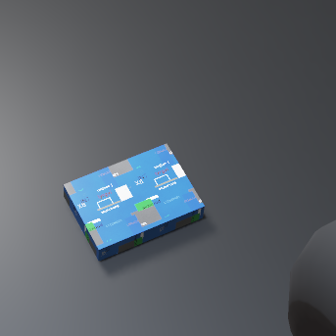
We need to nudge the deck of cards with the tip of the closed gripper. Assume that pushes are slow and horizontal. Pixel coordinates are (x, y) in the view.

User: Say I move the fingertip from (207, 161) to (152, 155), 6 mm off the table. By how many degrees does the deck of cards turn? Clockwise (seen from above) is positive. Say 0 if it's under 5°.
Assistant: -20
